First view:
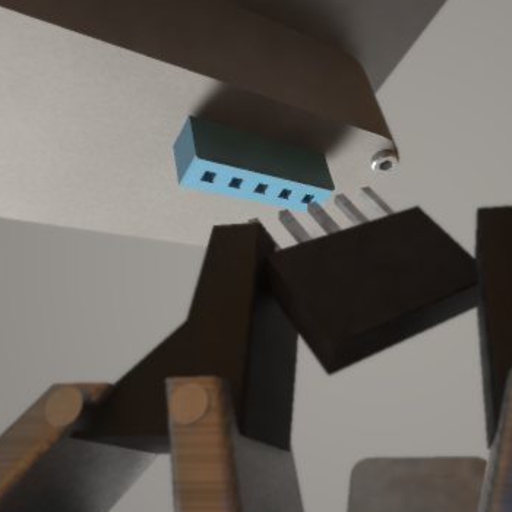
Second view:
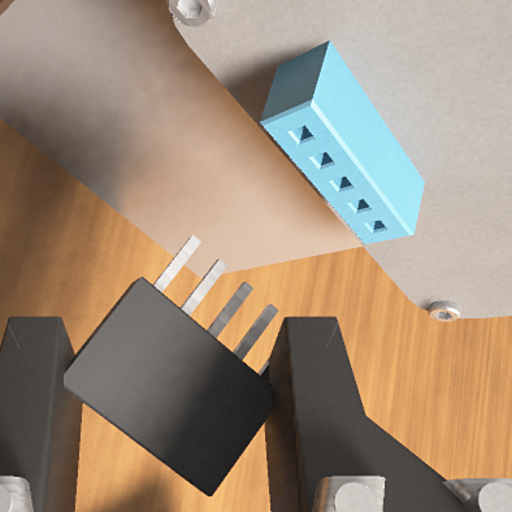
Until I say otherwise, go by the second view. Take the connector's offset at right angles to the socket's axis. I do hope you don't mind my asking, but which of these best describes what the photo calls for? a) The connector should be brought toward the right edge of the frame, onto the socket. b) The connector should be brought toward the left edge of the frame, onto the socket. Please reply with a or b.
a

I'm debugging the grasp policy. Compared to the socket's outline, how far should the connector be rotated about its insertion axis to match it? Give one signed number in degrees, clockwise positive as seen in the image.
22°

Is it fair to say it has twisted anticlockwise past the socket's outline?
Yes

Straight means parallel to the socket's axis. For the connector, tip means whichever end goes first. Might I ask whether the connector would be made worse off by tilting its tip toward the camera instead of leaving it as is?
Yes

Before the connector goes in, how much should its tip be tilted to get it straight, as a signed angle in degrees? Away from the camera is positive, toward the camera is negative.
+5°

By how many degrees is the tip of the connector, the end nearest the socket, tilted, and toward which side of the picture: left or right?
20° to the right

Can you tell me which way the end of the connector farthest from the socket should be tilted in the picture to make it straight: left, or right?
Right

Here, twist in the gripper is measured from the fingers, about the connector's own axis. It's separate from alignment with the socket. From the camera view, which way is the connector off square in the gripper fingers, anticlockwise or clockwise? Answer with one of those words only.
clockwise

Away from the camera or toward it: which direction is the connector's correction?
Toward the camera.

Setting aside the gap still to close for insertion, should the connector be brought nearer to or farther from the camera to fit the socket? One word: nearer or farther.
nearer

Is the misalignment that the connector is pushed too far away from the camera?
Yes
